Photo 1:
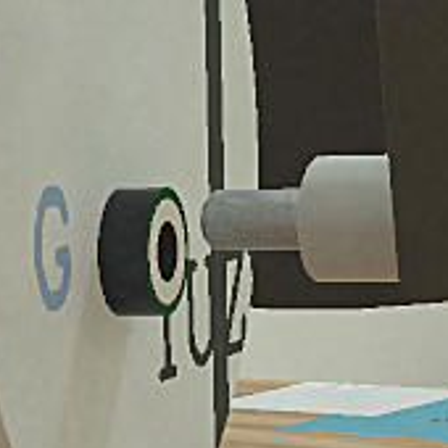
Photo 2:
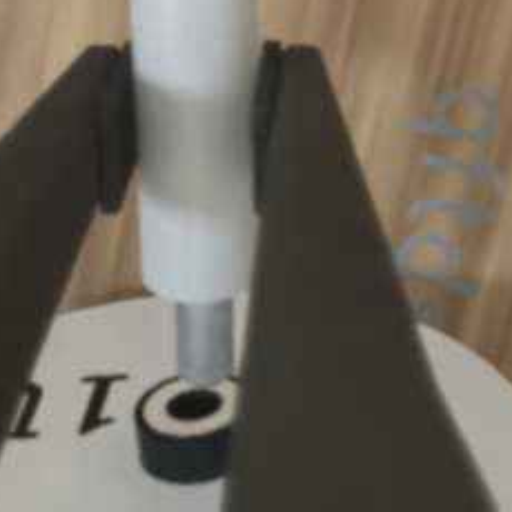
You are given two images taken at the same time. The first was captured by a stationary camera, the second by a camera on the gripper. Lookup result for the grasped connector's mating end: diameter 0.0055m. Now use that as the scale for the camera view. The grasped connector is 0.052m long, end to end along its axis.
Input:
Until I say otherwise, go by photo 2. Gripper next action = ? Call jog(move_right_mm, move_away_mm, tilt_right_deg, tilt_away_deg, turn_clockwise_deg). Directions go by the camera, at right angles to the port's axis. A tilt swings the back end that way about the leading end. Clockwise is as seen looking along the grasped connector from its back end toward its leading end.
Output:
jog(-1.4, 3.3, -4, 1, 0)

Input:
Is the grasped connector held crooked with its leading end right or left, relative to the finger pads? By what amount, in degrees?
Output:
0.0°
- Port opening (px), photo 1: (167, 251)
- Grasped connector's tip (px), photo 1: (208, 220)
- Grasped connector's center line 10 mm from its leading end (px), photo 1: (310, 219)
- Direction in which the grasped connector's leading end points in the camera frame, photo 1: [-0.87, -0.08, 0.49]
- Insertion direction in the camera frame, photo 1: [-0.90, -0.06, 0.42]
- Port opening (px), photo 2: (194, 404)
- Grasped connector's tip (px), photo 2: (206, 376)
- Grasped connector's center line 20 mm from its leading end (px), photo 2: (200, 183)
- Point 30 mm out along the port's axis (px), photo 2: (161, 120)
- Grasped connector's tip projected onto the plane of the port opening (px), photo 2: (211, 422)
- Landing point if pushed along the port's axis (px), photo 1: (158, 221)
